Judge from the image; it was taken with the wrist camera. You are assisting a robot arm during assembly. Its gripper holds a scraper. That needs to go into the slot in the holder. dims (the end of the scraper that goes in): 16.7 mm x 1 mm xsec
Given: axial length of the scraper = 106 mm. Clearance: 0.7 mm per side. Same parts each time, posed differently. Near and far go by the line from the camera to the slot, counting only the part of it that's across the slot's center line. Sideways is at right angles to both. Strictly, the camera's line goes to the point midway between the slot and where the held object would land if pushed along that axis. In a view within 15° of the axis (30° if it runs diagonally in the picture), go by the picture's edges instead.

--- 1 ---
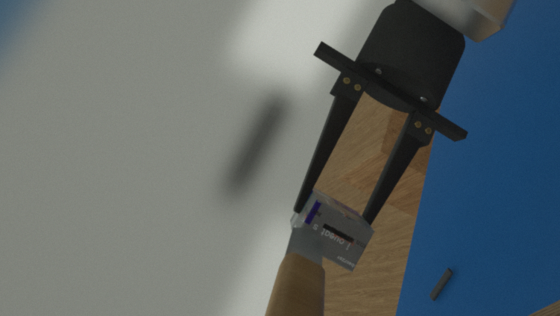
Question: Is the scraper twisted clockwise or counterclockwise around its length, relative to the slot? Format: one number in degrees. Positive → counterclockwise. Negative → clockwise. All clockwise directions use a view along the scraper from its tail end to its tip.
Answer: 3
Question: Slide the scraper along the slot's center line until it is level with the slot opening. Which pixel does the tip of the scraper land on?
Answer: (308, 230)
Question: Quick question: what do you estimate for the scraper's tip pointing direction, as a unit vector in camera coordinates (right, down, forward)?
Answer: [-0.03, -0.05, 1.00]

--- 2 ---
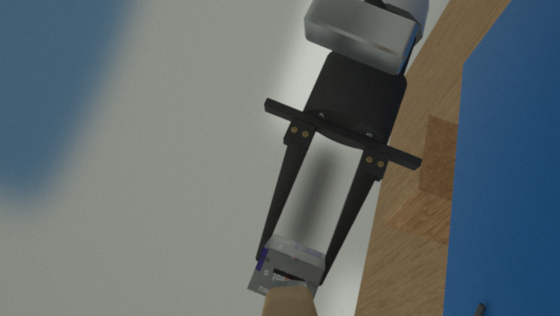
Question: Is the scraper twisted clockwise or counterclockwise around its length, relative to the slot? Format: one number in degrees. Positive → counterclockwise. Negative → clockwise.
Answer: 23
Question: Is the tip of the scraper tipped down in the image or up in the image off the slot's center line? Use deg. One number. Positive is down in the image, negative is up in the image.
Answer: 5
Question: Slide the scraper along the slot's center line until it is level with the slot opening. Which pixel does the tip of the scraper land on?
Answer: (290, 273)
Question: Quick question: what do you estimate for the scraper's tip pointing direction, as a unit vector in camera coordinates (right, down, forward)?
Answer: [-0.13, 0.22, 0.97]

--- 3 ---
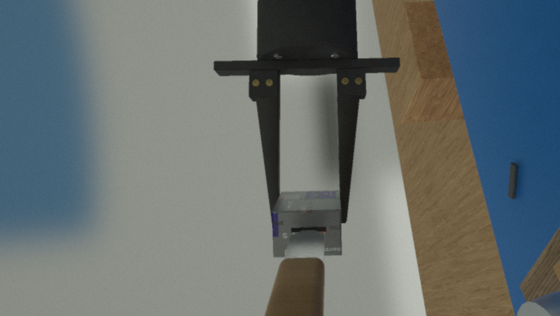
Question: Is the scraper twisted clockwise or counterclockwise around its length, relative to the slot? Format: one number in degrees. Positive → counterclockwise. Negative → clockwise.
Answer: 0
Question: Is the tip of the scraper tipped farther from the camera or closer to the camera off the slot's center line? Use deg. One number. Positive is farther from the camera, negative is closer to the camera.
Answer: 0
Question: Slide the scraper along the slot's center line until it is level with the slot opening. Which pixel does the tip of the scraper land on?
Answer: (308, 229)
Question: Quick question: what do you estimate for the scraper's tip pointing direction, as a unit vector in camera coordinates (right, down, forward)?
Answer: [-0.03, -0.05, 1.00]

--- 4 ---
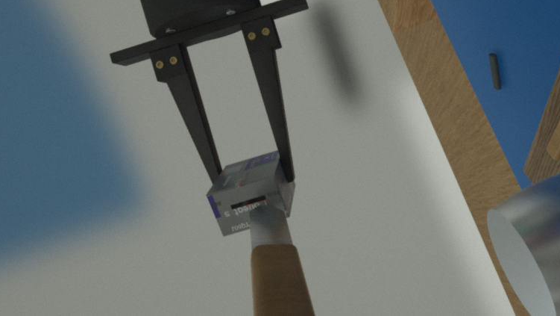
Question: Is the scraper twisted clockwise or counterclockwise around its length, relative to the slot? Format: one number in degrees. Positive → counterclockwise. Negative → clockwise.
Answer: -23
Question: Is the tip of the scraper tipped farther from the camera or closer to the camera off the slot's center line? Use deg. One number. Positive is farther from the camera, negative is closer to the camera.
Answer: 5
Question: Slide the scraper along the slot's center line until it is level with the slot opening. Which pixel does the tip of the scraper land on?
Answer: (266, 204)
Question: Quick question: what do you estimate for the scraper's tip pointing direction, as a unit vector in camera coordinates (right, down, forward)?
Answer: [-0.25, -0.21, 0.95]

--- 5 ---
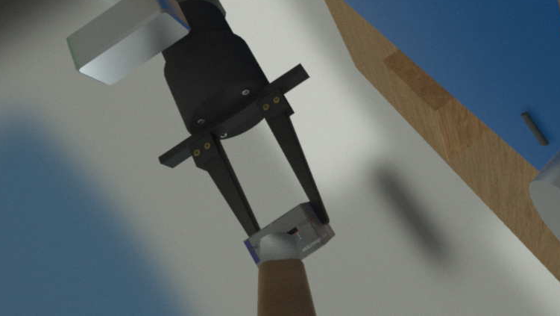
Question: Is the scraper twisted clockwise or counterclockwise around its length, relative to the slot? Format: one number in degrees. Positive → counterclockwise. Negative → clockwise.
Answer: -32
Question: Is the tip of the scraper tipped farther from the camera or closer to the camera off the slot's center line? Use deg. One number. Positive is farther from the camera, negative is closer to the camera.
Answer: 11
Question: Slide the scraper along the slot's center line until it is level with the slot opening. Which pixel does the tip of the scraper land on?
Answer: (279, 232)
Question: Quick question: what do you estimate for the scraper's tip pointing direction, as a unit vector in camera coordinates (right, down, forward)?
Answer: [-0.19, -0.04, 0.98]
